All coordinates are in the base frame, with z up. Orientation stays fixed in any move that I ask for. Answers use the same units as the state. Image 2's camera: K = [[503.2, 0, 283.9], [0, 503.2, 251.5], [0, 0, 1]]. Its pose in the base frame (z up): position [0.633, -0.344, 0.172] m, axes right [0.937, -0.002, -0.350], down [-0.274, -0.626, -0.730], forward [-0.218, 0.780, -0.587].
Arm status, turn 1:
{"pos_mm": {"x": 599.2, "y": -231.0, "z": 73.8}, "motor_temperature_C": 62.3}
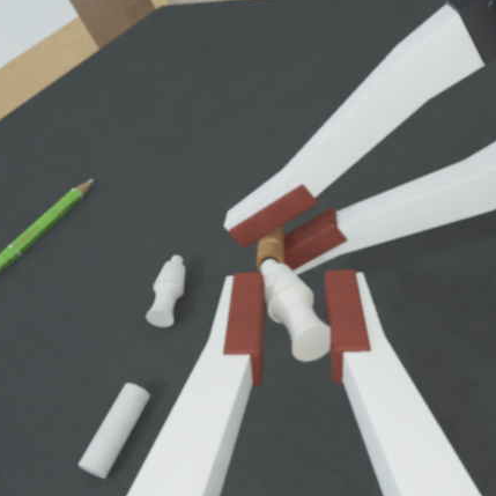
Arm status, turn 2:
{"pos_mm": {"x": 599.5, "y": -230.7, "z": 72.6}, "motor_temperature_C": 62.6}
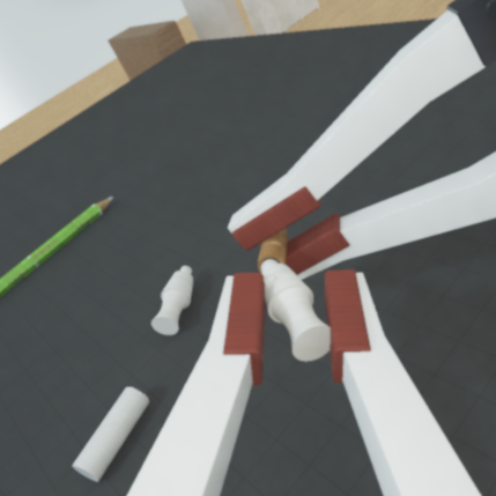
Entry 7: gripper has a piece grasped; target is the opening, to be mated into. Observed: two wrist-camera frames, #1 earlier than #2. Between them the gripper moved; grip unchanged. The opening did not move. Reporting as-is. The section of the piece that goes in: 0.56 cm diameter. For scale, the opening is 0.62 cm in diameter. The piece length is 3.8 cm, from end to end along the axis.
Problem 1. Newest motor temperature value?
62.6 C
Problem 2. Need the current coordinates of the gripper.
{"x": 599.5, "y": -230.7, "z": 72.6}
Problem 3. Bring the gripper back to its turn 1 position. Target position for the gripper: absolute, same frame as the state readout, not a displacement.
{"x": 599.2, "y": -231.0, "z": 73.8}
